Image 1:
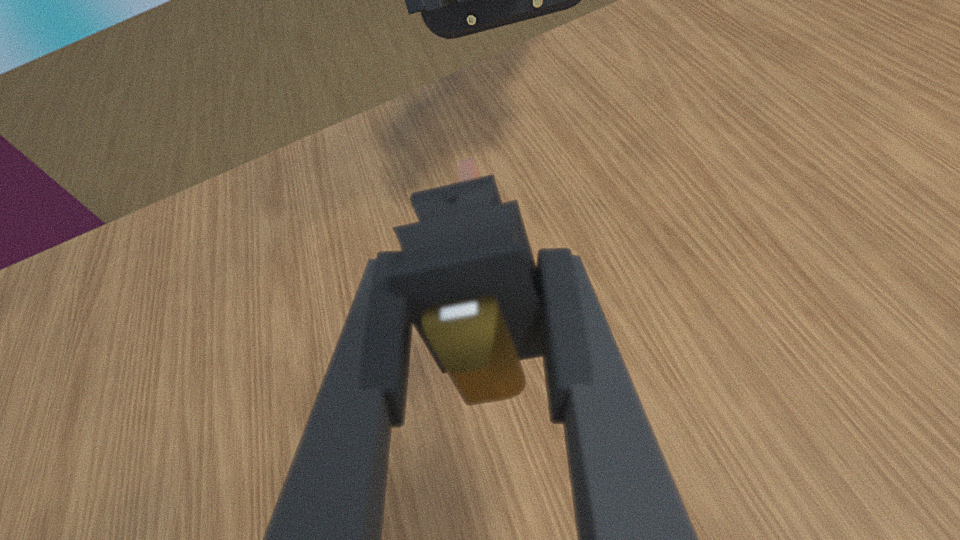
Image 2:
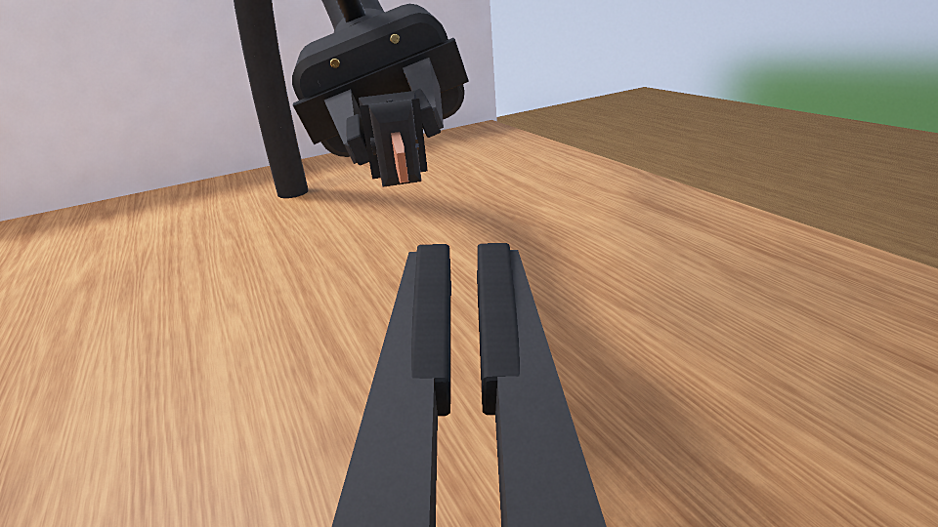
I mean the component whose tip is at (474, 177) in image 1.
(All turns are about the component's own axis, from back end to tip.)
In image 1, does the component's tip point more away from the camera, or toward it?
Away
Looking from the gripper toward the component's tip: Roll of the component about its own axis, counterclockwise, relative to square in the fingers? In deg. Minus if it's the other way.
+15
